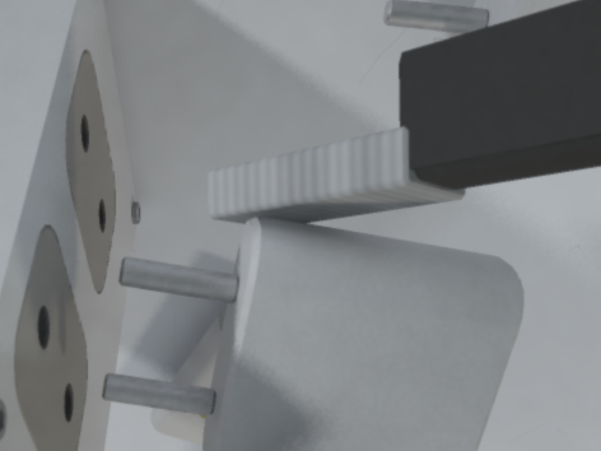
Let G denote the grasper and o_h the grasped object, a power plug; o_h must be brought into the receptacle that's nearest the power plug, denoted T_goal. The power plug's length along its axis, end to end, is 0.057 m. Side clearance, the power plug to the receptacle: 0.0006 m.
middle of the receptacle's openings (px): (57, 367)
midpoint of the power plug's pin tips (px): (111, 329)
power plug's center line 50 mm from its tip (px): (426, 379)
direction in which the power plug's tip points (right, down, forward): [-0.98, -0.15, -0.08]
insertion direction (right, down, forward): [-1.00, -0.01, 0.09]
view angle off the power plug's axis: 88.9°
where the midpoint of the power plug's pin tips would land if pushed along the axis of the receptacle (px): (60, 329)
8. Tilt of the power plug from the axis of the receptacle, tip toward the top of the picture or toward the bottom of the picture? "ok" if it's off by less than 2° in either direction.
up
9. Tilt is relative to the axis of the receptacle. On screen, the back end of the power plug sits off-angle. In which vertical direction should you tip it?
Up
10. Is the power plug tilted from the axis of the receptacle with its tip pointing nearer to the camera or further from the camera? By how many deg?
nearer, 9.9°
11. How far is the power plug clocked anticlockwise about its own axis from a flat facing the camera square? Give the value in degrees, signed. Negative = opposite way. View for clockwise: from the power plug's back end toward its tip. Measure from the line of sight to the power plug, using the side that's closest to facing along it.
20.5
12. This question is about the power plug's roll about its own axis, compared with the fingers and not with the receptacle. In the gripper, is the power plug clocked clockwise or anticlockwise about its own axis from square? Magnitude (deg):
anticlockwise, 22.3°
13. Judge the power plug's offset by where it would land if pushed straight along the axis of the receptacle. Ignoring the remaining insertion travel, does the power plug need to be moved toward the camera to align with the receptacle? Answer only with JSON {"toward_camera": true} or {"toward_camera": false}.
{"toward_camera": true}
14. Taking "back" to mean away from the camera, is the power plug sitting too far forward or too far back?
too far back
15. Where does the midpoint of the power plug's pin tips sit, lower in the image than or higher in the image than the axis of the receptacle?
higher
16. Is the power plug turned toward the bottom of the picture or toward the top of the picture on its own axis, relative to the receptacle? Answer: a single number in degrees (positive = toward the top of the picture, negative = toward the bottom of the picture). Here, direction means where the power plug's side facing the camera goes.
31.4
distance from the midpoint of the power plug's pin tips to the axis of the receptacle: 6.2 mm
